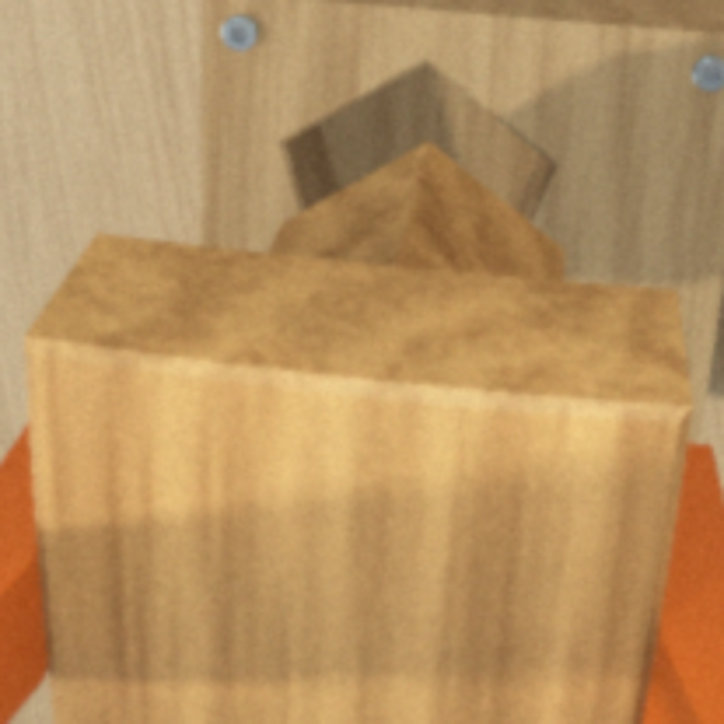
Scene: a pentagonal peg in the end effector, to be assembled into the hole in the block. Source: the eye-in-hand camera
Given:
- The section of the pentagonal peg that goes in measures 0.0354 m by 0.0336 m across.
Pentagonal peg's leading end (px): [419, 279]
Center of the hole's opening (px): [417, 198]
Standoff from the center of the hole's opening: 0.0241 m
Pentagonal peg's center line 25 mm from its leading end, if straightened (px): [398, 381]
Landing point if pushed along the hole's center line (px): [436, 200]
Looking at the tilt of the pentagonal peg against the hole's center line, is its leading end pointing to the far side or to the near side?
Far side
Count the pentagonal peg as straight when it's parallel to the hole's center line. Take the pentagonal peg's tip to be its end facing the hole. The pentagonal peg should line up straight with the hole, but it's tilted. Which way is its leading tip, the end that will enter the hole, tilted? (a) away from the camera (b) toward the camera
a
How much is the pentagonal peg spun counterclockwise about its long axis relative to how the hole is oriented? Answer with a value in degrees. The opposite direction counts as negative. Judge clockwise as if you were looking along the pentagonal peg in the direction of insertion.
0.0
